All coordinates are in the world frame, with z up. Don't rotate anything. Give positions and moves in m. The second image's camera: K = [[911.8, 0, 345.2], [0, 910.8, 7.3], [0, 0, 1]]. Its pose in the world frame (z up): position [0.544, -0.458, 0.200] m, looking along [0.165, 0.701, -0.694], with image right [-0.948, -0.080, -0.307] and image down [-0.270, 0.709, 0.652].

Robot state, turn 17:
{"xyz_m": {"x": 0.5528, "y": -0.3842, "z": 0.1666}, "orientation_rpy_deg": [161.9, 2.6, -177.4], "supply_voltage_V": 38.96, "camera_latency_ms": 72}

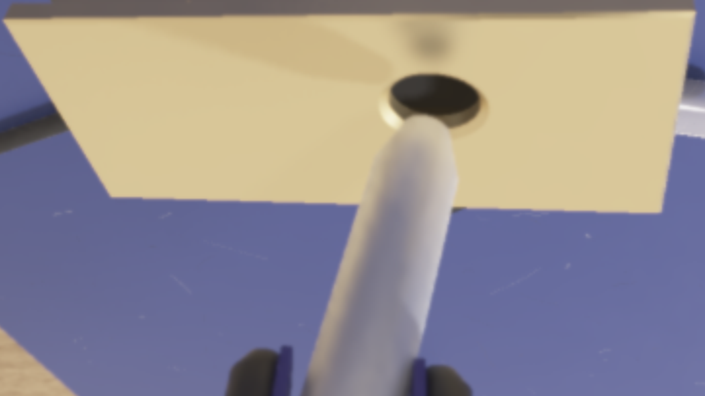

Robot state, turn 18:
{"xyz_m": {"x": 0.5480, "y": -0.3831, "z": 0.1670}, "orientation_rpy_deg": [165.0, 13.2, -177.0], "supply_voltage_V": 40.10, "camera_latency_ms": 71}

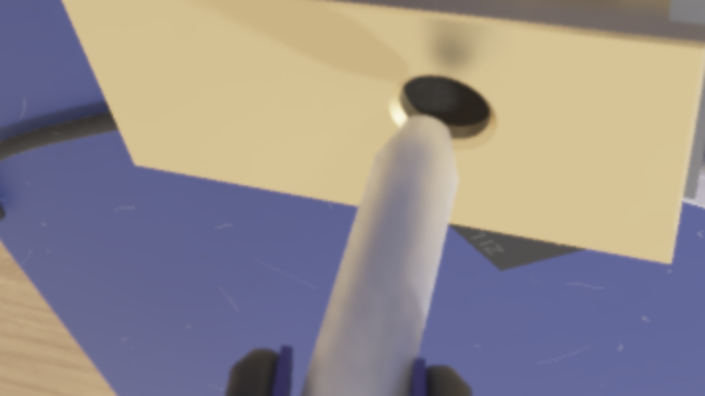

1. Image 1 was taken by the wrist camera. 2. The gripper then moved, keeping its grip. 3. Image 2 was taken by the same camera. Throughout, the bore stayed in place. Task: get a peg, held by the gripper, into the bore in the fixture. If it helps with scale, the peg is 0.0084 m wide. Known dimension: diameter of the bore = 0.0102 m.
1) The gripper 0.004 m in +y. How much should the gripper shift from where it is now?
{"x": 0.0000, "y": 0.0040, "z": 0.0000}
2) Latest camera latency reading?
71 ms
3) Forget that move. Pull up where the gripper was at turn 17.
{"x": 0.5528, "y": -0.3842, "z": 0.1666}
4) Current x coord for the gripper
0.5480 m
